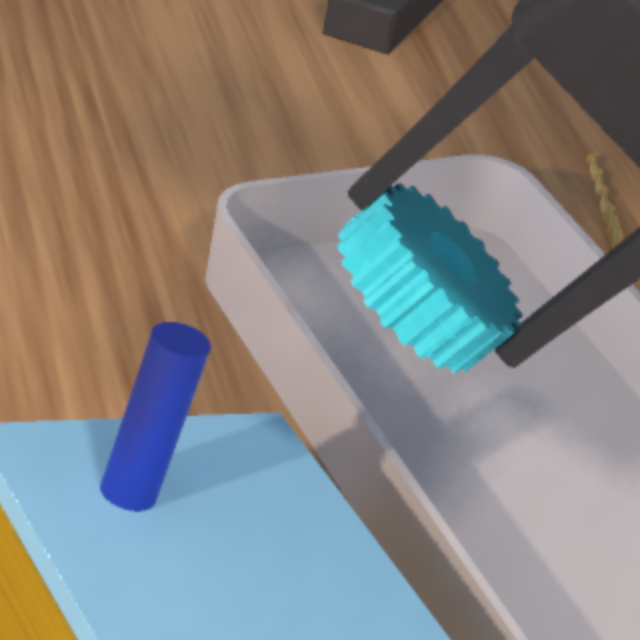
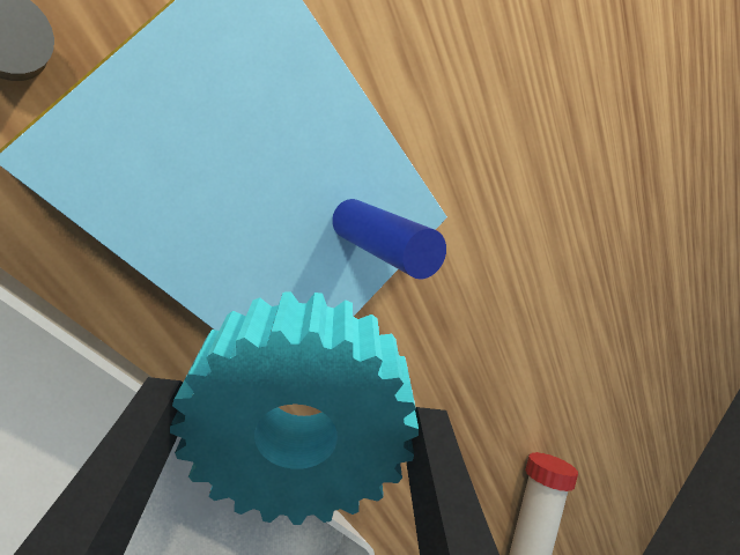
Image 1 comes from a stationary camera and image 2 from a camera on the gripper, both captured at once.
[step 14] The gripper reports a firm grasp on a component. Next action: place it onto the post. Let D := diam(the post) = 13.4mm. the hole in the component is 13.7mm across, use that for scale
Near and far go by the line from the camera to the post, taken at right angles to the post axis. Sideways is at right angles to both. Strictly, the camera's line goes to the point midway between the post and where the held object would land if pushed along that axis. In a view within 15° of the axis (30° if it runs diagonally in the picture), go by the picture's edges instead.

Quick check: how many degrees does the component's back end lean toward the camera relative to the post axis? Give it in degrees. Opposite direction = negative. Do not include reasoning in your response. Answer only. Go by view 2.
17

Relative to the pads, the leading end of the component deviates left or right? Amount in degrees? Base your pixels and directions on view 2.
0°

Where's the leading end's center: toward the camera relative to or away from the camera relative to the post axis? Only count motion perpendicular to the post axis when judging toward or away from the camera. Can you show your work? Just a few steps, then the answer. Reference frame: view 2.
View 2: leading end at (303, 387), post at (425, 254)
View 1: leading end at (406, 297), post at (181, 339)
Let g be the gap along the axis, d the offset away from view 2's camera, and s the offset downward in view 2
s ≈ 39.3 mm
In view 2 it looks -10.0 mm out along the axis: 0.63 g + 0.75 d - 0.2 s = -10.0
In view 1 it looks 42.3 mm across the axis (right is positive): -0.68 d + 0.74 s = 42.3
Solving: g = 19.7 mm, d = -19.4 mm
So: toward

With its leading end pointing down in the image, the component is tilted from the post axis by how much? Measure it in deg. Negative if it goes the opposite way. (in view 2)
-20
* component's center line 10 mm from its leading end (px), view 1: (441, 267)
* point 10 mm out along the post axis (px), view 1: (194, 300)
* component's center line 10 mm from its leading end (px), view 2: (298, 423)
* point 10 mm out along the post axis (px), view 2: (449, 265)
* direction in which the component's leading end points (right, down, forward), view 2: [-0.04, -0.39, 0.92]
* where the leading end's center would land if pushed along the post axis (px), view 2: (271, 342)
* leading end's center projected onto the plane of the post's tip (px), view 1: (374, 373)

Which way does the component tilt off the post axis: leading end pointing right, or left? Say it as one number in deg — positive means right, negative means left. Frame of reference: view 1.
-26

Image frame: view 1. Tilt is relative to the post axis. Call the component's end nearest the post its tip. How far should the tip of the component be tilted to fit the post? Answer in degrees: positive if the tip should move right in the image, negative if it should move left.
+26°
